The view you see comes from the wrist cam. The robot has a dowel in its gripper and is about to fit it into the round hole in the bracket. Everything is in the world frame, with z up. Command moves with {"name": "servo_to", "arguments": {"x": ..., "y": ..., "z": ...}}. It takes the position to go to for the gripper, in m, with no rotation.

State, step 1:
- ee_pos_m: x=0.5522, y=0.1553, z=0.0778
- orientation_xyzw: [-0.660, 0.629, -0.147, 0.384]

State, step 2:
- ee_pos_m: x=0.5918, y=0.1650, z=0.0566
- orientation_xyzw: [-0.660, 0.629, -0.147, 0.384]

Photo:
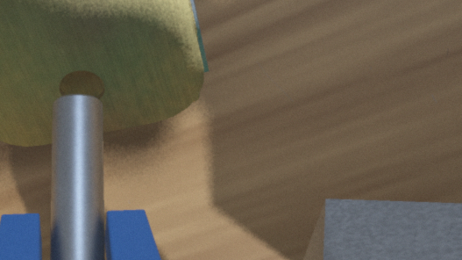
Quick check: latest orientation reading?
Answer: [-0.660, 0.629, -0.147, 0.384]

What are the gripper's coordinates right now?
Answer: x=0.5918, y=0.1650, z=0.0566

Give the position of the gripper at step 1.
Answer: x=0.5522, y=0.1553, z=0.0778
